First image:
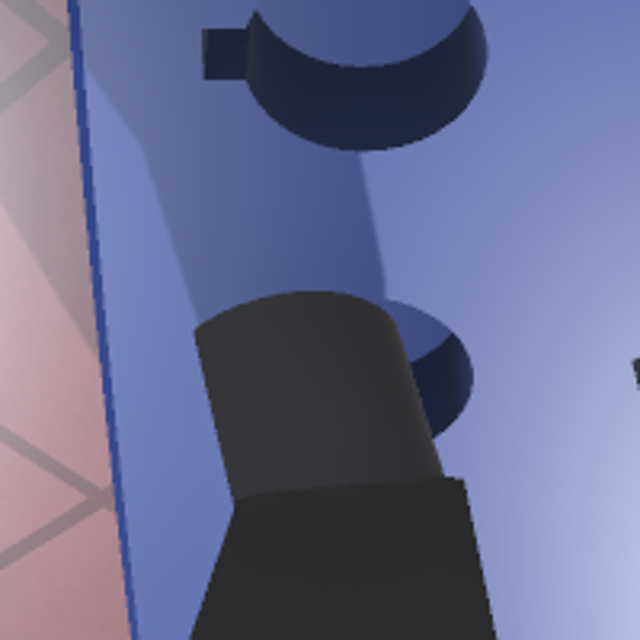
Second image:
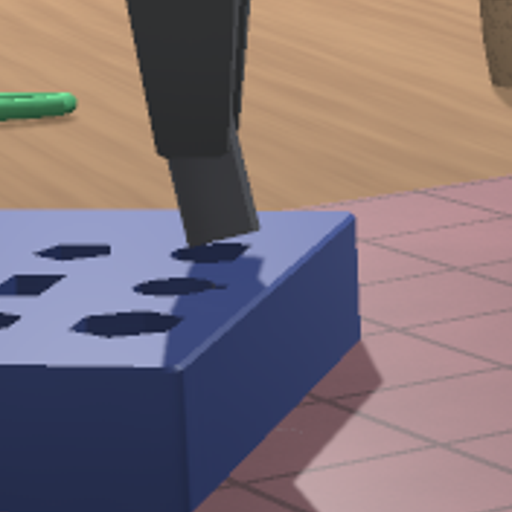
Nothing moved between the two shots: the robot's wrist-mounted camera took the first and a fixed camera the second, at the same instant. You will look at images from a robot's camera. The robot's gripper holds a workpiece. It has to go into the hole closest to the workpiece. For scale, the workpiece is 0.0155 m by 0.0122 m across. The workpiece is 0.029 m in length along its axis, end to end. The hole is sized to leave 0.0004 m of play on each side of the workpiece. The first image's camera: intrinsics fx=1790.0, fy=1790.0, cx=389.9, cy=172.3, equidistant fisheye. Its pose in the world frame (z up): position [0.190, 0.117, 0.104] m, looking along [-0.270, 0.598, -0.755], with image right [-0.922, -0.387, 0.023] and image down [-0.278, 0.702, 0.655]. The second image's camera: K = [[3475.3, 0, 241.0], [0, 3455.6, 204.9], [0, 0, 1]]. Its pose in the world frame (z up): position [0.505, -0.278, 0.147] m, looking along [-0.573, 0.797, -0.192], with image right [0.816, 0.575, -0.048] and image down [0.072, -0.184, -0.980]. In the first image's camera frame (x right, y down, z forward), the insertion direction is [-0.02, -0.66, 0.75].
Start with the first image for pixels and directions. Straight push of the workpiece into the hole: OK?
No. Swing the workpiece's tail end 13 deg left and 8 deg towards the camera, pivoting on its tip. Twist it 10 deg clockwise, as seen from its tail end. Shift the workpiece 4.5 mm right and 5.6 mm away from the camera. Then slide it straight in.
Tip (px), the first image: (280, 368)
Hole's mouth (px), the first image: (350, 382)
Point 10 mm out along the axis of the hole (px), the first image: (351, 500)
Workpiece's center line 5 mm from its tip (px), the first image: (298, 434)
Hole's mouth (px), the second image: (216, 252)
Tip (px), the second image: (232, 237)
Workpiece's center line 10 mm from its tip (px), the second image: (218, 180)
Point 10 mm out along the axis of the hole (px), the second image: (213, 196)
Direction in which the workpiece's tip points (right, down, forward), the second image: [0.23, 0.97, 0.00]
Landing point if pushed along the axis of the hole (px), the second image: (233, 259)
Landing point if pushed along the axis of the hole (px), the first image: (282, 323)
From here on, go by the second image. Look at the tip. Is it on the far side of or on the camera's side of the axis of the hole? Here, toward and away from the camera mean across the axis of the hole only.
Camera's side
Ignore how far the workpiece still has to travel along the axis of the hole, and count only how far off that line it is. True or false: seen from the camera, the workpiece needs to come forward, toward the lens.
False
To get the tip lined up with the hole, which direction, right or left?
Left
